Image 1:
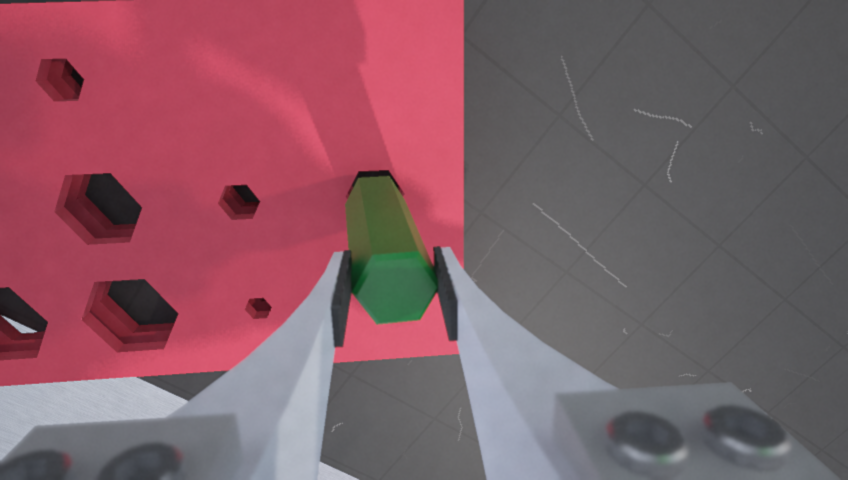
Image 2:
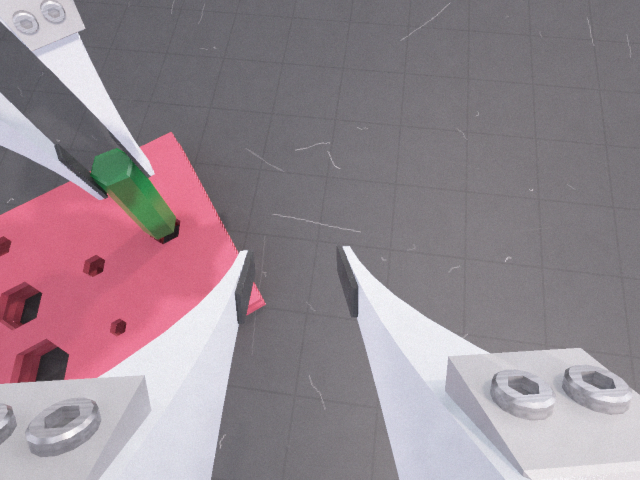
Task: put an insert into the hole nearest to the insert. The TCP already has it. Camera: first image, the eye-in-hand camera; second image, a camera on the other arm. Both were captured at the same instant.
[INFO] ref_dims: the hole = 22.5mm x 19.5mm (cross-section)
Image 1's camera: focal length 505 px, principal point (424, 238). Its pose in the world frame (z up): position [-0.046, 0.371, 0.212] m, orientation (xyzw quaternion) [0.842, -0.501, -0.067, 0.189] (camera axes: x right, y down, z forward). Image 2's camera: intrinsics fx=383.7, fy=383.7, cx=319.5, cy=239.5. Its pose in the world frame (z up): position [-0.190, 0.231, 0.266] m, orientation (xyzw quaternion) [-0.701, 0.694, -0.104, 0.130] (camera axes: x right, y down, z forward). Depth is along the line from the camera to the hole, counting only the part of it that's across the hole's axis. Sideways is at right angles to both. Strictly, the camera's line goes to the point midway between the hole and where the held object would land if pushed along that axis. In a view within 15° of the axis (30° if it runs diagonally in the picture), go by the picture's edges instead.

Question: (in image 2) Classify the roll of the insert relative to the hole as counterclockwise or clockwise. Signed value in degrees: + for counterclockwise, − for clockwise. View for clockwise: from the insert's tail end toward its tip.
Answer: -1.0
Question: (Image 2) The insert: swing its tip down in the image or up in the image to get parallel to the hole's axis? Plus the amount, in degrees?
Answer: 5.0° up
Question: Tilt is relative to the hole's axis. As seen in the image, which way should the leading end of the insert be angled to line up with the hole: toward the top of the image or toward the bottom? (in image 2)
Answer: top
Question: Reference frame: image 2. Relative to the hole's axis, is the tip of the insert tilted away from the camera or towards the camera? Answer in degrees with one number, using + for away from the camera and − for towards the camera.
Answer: +1.5
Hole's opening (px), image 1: (375, 195)
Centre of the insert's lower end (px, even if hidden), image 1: (375, 201)
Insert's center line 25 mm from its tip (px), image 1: (381, 224)
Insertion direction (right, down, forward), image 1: [-0.08, -0.39, 0.92]
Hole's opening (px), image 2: (165, 228)
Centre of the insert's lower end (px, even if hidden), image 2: (160, 224)
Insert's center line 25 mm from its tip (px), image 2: (146, 207)
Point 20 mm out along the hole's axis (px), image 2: (152, 217)
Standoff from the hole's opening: 7 mm
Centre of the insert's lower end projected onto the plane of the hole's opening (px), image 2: (165, 228)
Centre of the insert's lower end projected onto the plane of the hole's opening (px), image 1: (375, 195)
